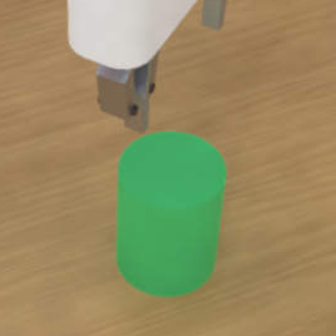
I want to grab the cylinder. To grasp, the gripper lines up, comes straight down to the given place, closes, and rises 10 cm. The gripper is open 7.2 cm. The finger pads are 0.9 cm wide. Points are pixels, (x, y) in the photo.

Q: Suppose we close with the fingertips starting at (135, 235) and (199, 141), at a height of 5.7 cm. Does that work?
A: Yes.
